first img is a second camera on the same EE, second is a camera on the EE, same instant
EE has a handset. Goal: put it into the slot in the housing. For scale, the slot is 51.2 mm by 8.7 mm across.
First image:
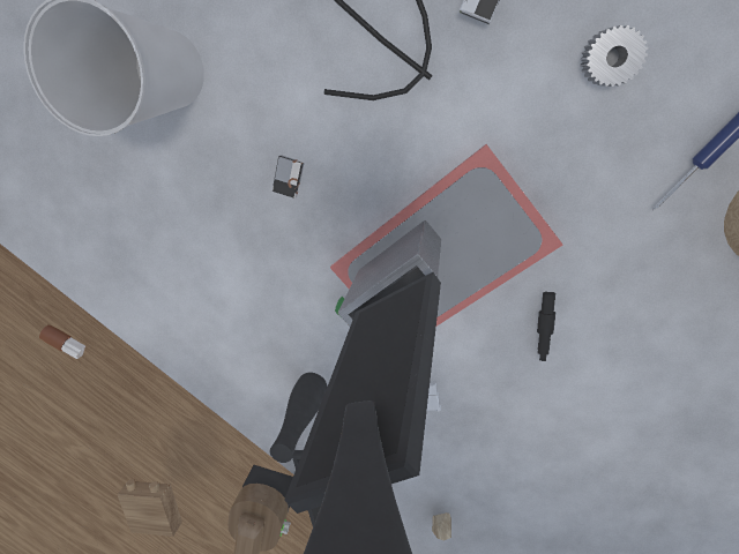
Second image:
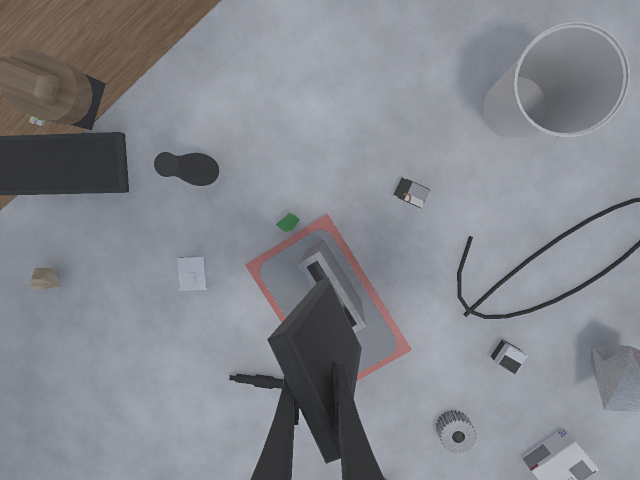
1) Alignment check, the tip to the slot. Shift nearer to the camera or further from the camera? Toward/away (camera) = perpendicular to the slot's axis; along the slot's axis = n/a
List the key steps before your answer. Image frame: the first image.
The first image: tip at [397, 296], slot at [385, 296]
The second image: tip at [339, 314], slot at [331, 295]
Let g be the gap along the axis, d the offset away from the first image's camera, and s the offset to the right in the first image
s ≈ 5.9 mm
In the first image it looks -1.6 mm out along the axis: 0.44 g + 0.9 d - 0.02 s = -1.6
In the second image it looks 6.1 mm across the axis (right is positive): -0.95 d - 0.32 s = 6.1
Solving: g = 13.8 mm, d = -8.4 mm
Answer: Further

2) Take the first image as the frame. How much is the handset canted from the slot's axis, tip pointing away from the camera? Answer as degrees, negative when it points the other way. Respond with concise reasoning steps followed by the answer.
If it were straight, the handset would be seen about 26° from end-on
It's seen about 32° from end-on
Its rear end leans 32 - 26 = 6° further from the camera, so its tip points nearer to the camera
Answer: -6

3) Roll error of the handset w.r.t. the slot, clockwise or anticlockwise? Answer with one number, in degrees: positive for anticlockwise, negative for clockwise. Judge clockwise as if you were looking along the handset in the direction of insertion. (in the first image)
-6

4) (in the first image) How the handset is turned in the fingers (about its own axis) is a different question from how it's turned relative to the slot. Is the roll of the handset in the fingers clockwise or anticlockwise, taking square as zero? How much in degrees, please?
26 degrees anticlockwise

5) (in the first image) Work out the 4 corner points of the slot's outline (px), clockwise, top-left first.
[347, 314], [416, 265], [426, 277], [357, 325]

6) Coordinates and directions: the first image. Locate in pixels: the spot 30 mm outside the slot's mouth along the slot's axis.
[378, 321]

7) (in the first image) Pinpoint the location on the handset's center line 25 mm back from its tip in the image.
[390, 323]

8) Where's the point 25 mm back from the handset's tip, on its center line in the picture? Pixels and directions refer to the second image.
[335, 325]

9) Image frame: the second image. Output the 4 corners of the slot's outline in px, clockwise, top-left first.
[306, 267], [317, 260], [357, 324], [346, 330]

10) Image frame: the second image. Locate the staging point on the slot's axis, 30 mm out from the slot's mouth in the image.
[330, 308]

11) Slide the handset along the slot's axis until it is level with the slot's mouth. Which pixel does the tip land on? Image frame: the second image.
[339, 308]

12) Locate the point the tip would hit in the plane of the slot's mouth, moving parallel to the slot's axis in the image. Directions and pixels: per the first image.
[399, 286]
